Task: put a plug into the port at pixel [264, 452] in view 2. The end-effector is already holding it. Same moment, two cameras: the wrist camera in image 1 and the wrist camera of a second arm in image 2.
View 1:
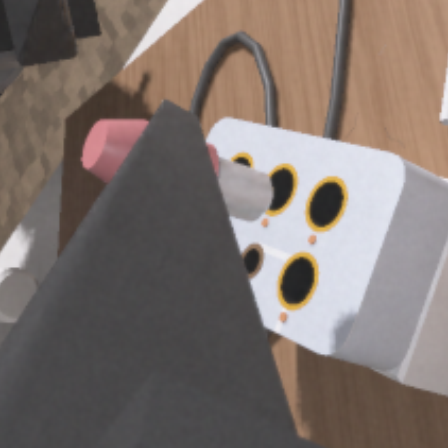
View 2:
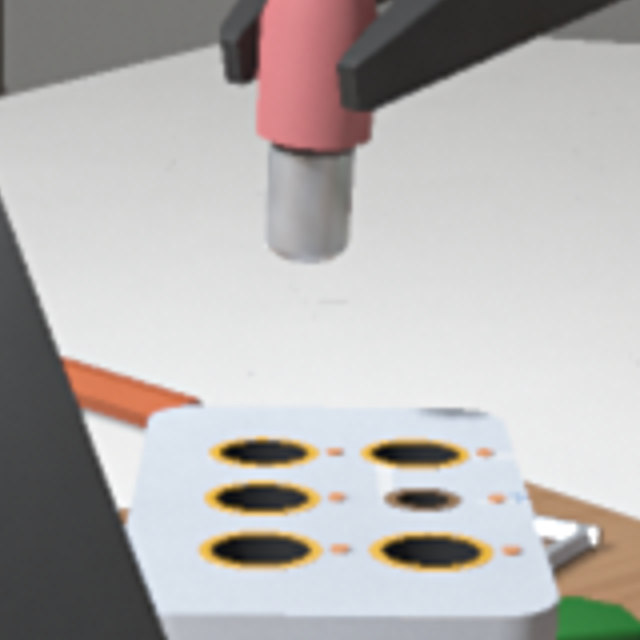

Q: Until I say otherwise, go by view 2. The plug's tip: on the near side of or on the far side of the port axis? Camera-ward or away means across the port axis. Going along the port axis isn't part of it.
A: far side

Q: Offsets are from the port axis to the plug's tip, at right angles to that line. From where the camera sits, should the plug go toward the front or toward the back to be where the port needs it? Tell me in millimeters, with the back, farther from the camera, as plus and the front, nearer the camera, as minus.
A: -6.8 mm

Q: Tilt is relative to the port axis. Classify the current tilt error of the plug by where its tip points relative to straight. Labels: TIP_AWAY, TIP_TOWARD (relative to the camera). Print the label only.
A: TIP_AWAY

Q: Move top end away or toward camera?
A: away

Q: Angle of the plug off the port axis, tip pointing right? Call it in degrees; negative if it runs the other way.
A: -3

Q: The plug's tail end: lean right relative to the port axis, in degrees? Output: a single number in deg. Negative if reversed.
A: 3

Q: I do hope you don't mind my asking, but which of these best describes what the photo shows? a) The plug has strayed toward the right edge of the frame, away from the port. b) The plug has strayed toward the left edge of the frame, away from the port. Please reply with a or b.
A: a
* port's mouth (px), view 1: [326, 204]
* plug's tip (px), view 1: [262, 199]
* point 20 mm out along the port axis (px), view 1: [254, 173]
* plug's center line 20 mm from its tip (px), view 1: [168, 168]
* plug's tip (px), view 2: [305, 254]
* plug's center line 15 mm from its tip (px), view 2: [314, 125]
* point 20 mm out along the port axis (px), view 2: [265, 276]
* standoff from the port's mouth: 21.1 mm
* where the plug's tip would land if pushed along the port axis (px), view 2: [302, 436]
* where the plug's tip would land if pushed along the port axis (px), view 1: [339, 230]

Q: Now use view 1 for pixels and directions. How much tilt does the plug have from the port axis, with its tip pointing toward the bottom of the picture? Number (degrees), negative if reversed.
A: -3

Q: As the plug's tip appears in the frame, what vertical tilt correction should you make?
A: Tip tilted down
